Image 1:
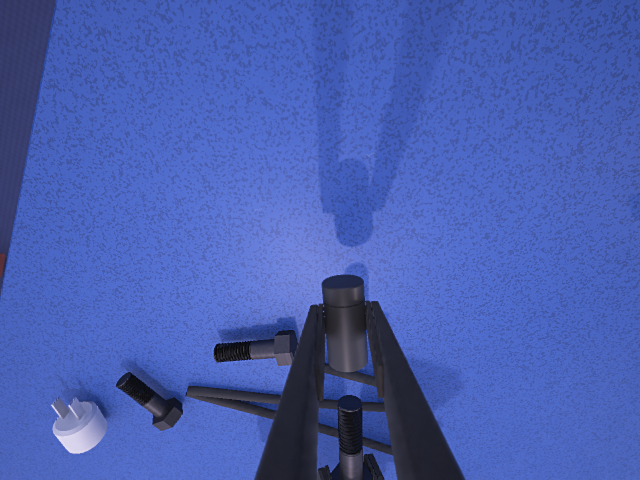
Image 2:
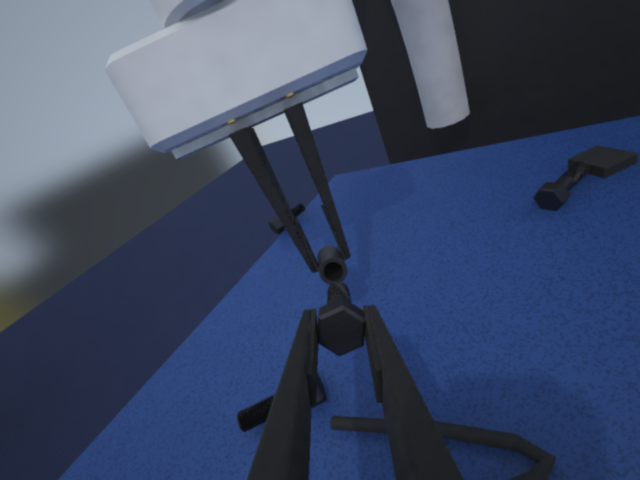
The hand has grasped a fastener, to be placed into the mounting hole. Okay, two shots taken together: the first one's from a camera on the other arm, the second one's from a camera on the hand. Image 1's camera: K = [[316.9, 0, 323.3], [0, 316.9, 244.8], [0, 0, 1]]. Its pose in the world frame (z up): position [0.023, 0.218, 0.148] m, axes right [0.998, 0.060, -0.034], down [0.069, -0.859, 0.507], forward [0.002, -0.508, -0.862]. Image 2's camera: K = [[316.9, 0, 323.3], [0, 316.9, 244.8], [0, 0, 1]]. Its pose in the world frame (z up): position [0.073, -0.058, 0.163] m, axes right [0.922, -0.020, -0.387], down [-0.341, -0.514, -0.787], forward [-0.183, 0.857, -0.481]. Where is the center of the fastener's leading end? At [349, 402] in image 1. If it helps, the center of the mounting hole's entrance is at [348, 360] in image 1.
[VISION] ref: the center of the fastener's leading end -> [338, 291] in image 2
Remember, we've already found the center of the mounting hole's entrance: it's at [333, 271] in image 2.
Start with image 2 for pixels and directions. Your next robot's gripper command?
Swing the fastener's tail end 3° right and 3° away from the camera, pivoting on its leading end. Move the fastener 4 mm towards the camera. Then push it straight in.
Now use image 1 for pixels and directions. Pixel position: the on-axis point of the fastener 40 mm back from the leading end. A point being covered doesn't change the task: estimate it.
[351, 474]
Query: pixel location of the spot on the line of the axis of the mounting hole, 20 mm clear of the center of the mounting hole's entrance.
[350, 399]
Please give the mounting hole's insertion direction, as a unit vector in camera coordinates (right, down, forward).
[-0.08, -0.97, -0.23]
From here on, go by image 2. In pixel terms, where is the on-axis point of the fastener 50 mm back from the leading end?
[341, 331]
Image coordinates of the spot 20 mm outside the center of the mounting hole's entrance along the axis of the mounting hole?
[335, 281]
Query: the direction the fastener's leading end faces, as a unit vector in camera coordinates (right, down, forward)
[0.02, -0.17, 0.99]
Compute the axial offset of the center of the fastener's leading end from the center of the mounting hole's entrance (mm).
25 mm
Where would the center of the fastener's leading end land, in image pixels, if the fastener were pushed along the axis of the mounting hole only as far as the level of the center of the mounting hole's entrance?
[334, 277]
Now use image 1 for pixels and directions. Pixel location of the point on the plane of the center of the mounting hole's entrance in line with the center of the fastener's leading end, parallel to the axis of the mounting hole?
[346, 355]
